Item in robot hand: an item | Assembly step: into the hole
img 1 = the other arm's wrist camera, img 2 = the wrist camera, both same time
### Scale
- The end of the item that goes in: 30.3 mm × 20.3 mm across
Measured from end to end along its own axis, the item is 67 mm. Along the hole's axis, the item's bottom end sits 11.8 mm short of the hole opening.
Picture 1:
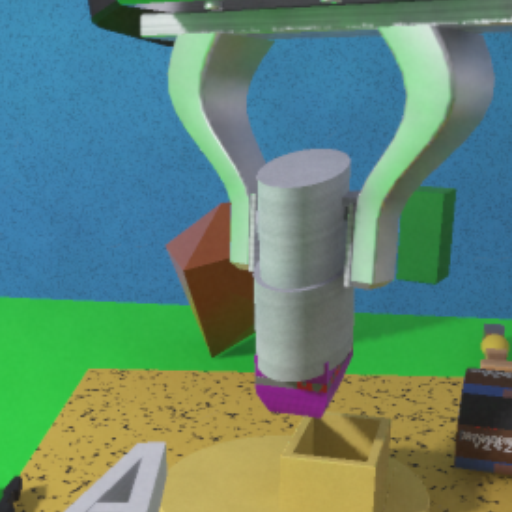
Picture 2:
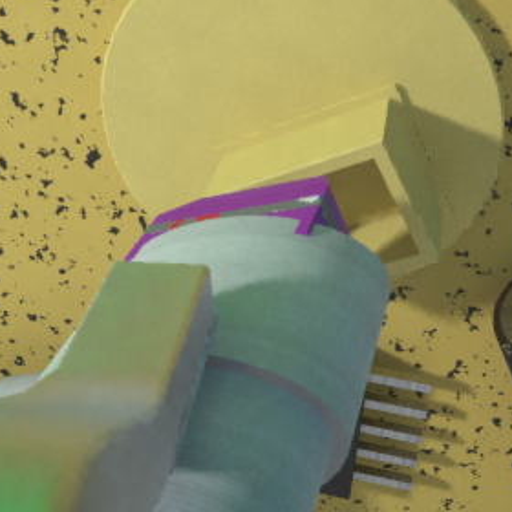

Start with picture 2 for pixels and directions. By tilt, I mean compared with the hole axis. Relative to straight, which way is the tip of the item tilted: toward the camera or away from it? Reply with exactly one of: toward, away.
toward
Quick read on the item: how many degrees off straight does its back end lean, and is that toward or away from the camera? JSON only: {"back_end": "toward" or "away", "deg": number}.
{"back_end": "away", "deg": 4}
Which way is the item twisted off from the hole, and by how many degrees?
Clockwise, 4°
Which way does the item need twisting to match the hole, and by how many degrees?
Counterclockwise, 4°
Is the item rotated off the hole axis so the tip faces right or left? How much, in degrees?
6° right
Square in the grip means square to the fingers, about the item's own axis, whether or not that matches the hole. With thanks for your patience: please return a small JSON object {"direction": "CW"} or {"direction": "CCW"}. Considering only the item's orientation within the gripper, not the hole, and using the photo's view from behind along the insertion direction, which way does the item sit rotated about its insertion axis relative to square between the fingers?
{"direction": "CCW"}
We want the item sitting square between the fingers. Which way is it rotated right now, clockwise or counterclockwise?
Right now it's rotated counterclockwise, by 19°.
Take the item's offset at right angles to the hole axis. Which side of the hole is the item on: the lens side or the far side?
the lens side
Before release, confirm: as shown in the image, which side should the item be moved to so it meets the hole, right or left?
Right
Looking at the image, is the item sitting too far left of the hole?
Yes
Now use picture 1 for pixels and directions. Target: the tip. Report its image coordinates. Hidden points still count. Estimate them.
(306, 396)
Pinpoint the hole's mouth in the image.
(338, 436)
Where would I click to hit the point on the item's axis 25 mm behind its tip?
(305, 317)
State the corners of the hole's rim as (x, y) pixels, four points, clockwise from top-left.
(314, 413), (381, 420), (366, 461), (292, 453)
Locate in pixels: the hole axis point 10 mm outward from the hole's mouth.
(340, 404)
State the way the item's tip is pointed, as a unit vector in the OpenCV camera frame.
[0.03, 0.88, 0.48]
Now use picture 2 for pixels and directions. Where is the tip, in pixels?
(278, 225)
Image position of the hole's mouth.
(318, 230)
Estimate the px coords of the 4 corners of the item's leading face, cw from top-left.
(201, 197), (324, 175), (357, 254), (237, 270)
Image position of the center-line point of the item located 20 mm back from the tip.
(235, 309)
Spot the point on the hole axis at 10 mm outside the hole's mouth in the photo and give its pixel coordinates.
(310, 264)
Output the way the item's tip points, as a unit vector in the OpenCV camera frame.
[0.29, -0.42, 0.86]
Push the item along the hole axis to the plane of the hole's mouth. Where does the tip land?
(291, 187)
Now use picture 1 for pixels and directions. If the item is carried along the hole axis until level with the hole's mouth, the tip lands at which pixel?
(305, 433)
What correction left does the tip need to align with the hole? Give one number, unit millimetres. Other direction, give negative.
-10.0
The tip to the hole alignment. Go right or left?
Right
